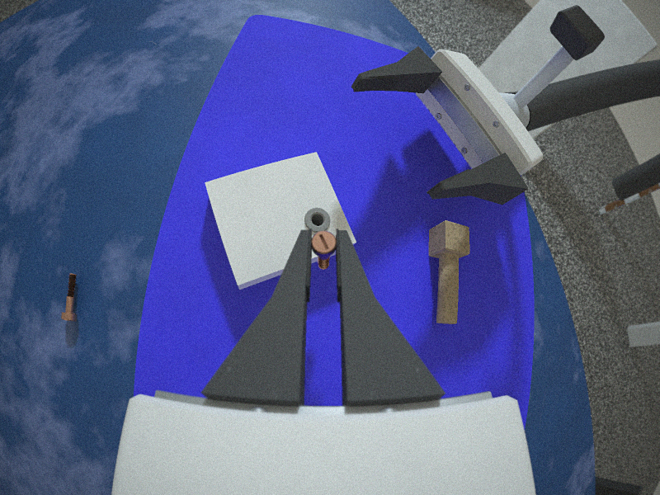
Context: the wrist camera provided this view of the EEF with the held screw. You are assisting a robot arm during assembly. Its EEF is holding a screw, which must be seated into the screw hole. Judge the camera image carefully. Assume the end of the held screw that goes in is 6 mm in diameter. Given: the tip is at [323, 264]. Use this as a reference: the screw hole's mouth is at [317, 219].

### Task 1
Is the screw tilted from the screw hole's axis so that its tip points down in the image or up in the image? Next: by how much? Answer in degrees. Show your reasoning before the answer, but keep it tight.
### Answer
Tip at [323, 264]
30 mm back along its center line: [323, 241]
If it were straight, that would be at [339, 250]
The difference has a component of 8.6 px up in the image
At about 2.19 px/mm, that's 8.6 / 2.19 = 3.9 mm
Its rear end leans asin(3.9 / 30) = 7° that way, so its tip points down in the image
Answer: 7° down
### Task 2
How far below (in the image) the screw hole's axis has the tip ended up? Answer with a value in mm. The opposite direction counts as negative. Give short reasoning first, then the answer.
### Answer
Tip at [323, 264], screw hole at [317, 219]
Gap along the axis ≈ 9.4 mm
Pushed straight in, it lands at [319, 267]
Its miss has a component of 48.1 px down in the image
Scale that way ≈ 1.67 px/mm
Offset = 48.1 / 1.67 = 28.8 mm
Answer: 28.8
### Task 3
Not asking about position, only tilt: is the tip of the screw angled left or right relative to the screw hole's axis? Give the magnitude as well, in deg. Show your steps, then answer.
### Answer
Tip at [323, 264]
30 mm back along its center line: [323, 241]
If it were straight, that would be at [339, 250]
The difference has a component of 14.7 px left
At about 2.2 px/mm, that's 14.7 / 2.2 = 6.7 mm
Its rear end leans asin(6.7 / 30) = 13° that way, so its tip points right
Answer: 13° right
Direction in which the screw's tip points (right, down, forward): [-0.02, 0.38, 0.92]
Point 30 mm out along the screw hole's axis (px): [330, 199]
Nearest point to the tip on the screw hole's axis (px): [321, 213]
